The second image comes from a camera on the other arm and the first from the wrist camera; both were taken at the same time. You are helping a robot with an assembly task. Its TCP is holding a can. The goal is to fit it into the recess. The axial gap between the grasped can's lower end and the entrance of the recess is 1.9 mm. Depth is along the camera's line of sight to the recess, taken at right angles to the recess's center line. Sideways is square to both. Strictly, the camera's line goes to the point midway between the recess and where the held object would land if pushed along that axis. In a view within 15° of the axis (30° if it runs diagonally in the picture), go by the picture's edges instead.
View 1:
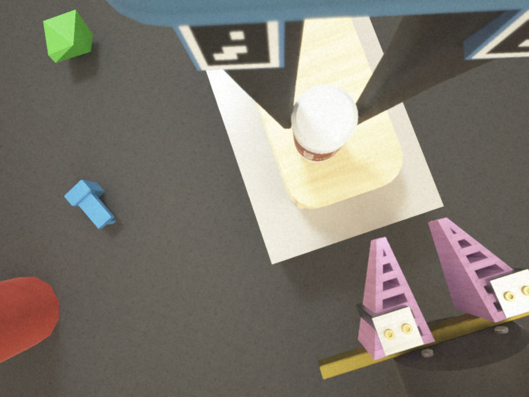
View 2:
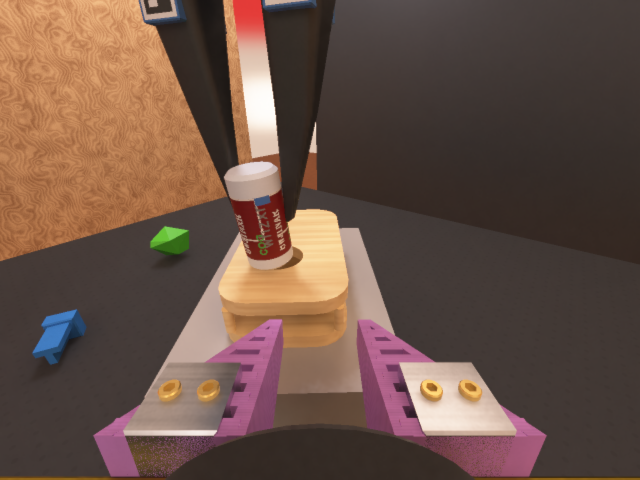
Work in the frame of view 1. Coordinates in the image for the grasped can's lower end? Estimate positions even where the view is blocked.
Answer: [317, 139]
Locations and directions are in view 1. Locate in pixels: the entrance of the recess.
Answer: [319, 128]
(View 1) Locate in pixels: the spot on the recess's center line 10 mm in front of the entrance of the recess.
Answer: [321, 123]
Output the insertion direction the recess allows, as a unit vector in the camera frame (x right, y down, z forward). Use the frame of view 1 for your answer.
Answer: [0.06, 0.07, 1.00]
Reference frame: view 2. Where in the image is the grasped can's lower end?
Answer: [271, 258]
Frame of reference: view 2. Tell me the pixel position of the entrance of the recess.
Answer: [279, 256]
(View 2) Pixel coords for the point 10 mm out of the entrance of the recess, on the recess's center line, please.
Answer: [277, 241]
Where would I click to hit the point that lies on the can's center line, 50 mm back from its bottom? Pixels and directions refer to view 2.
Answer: [251, 172]
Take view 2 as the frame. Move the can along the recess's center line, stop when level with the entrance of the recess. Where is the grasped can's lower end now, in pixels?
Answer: [271, 261]
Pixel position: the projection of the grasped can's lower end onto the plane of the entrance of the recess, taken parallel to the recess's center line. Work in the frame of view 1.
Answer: [316, 140]
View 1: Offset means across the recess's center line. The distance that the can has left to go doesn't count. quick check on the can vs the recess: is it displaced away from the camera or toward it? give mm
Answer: toward the camera, 6.6 mm
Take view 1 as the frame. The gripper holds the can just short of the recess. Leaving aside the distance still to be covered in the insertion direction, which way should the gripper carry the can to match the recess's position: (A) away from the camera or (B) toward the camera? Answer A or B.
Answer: A
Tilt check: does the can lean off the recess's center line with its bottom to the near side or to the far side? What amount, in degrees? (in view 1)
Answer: far side, 6°
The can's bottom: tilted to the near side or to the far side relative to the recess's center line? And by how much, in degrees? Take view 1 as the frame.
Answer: far side, 6°
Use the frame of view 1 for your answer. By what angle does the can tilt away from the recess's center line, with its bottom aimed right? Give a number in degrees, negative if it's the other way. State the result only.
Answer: 1
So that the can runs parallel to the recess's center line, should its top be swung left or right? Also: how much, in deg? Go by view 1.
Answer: right, 1°
